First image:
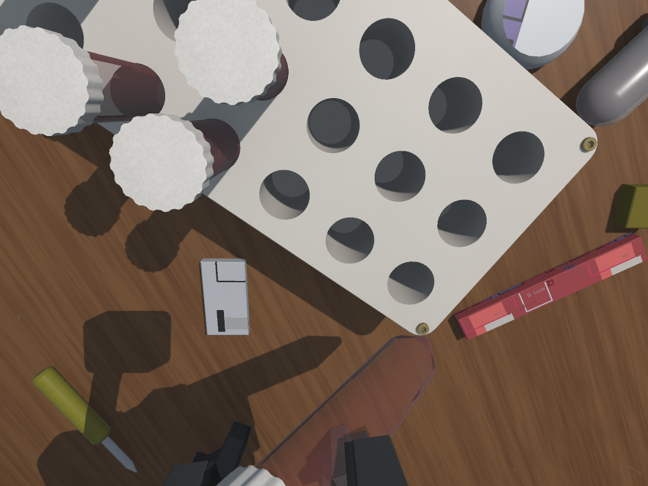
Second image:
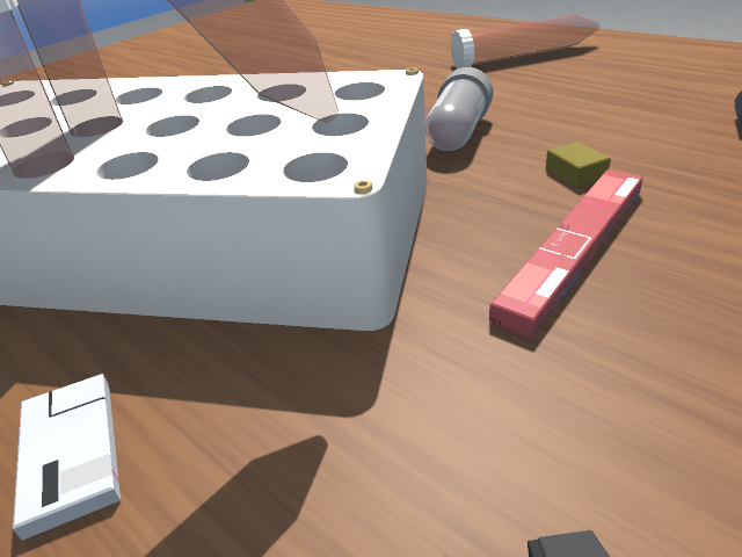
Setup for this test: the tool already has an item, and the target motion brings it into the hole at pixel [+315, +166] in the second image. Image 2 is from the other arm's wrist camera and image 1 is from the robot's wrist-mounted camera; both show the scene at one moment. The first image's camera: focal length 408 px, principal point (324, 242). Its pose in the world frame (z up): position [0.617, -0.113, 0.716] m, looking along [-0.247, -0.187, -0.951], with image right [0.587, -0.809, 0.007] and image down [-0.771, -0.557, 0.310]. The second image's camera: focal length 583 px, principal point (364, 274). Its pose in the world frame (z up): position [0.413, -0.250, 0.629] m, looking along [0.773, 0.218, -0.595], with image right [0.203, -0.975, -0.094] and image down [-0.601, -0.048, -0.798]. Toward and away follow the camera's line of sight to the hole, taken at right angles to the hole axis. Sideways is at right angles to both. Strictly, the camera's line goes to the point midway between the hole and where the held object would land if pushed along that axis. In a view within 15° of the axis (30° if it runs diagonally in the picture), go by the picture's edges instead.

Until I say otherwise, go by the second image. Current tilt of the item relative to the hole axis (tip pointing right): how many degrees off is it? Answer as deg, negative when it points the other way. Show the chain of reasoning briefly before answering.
Tip at (331, 116)
30 mm back along its center line: (257, 33)
If it were straight, that would be at (316, 3)
The difference has a component of 63.4 px left
At about 3.92 px/mm, that's 63.4 / 3.92 = 16.2 mm
Its tail end leans asin(16.2 / 30) = 33° that way, so its tip points right
So: 33

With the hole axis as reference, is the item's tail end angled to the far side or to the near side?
near side

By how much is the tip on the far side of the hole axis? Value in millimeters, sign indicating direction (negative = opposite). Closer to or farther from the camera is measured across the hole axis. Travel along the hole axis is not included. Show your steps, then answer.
The second image: tip at (331, 116), hole at (315, 166)
The first image: tip at (424, 342), hole at (410, 283)
Let g be the gap along the axis, d the offset away from the second image's camera, and s the offset to the right in the second image
s ≈ 7.1 mm
In the second image it looks 13.3 mm out along the axis: 0.9 g + 0.43 d - 0.01 s = 13.3
In the first image it looks 24.4 mm out along the axis: 0.45 g - 0.62 d + 0.64 s = 24.4
Solving: g = 22.4 mm, d = -15.8 mm
So: -15.8

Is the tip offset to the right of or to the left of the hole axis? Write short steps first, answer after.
Tip at (331, 116), hole at (315, 166)
Gap along the axis ≈ 22.3 mm
Pushed straight in, it lands at (340, 185)
Its miss has a component of 22.4 px right
Scale that way ≈ 3.13 px/mm
Offset = 22.4 / 3.13 = 7.2 mm
So: right

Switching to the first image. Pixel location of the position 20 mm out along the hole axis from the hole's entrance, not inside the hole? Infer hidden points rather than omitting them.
(421, 303)

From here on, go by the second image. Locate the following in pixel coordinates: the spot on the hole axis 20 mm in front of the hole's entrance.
(306, 108)

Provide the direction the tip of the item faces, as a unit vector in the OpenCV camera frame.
[0.60, 0.54, 0.59]

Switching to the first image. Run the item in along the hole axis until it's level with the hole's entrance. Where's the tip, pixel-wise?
(412, 316)

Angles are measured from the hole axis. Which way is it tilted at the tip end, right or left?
right

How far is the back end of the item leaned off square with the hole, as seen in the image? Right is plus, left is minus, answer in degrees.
-26°
